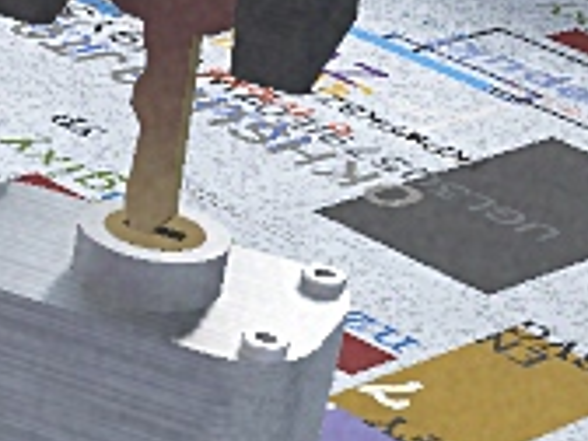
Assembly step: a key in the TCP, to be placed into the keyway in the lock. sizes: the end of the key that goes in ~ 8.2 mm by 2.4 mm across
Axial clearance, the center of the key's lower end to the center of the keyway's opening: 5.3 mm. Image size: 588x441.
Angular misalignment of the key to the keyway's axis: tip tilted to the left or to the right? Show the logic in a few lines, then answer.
Tip at [143, 229]
30 mm back along its center line: [173, 7]
If it were straight, that would be at [181, 12]
The difference has a component of 8.8 px to the left
At about 7.95 px/mm, that's 8.8 / 7.95 = 1.1 mm
Its top leans asin(1.1 / 30) = 2° that way, so its tip points to the right
Answer: right
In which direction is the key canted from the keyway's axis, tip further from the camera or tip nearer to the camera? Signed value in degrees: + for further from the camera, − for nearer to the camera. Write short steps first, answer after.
If it were straight, the key would be seen about 67° from end-on
It's seen about 70° from end-on
Its top leans 70 - 67 = 3° further from the camera, so its tip points nearer to the camera
Answer: -3
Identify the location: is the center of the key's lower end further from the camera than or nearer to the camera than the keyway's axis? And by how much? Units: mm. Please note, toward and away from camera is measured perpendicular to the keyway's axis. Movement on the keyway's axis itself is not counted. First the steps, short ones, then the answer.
Tip at [143, 229], keyway at [155, 229]
Gap along the axis ≈ 5.3 mm
Pushed straight in, it lands at [136, 266]
Its miss has a component of 39.4 px nearer to the camera
Scale that way ≈ 2.98 px/mm
Offset = 39.4 / 2.98 = 13.2 mm
Answer: nearer, 13.2 mm
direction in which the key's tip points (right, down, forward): [-0.08, 0.89, 0.45]
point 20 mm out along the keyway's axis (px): [179, 92]
